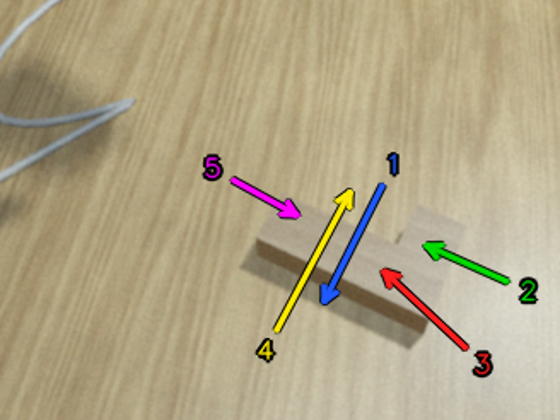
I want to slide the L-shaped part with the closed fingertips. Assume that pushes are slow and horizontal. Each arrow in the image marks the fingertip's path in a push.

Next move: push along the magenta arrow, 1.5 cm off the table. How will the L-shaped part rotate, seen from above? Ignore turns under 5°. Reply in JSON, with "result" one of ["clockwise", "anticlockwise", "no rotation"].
{"result": "no rotation"}
